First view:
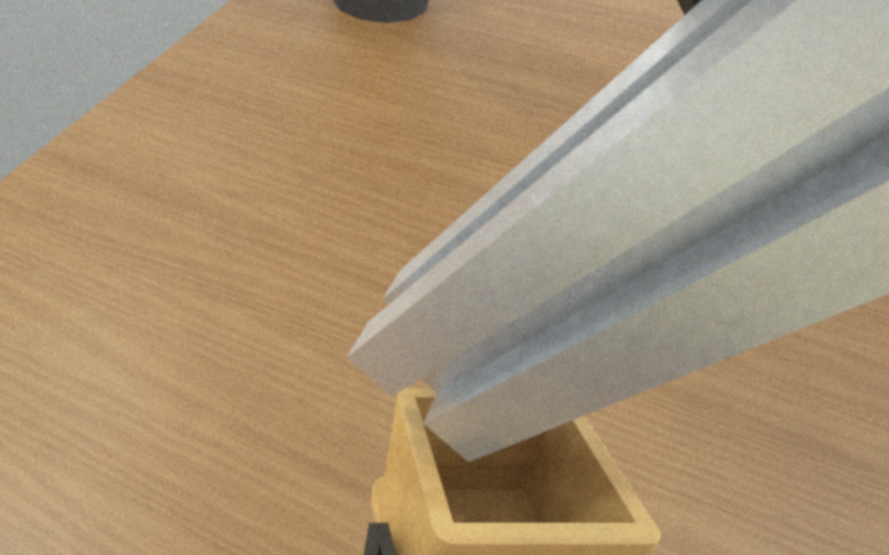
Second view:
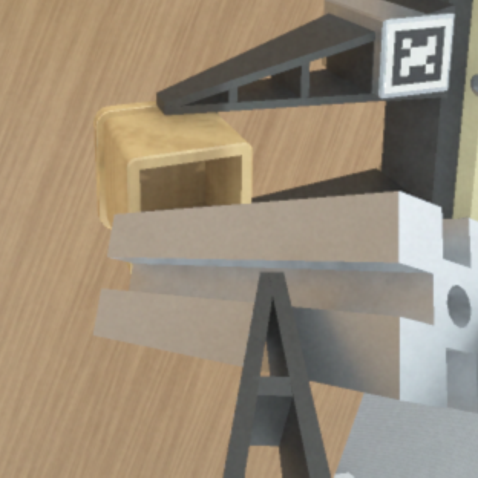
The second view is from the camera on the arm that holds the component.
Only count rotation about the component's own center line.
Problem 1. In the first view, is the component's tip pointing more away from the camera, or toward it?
away
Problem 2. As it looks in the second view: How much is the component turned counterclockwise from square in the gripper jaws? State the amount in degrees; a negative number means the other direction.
-9.5
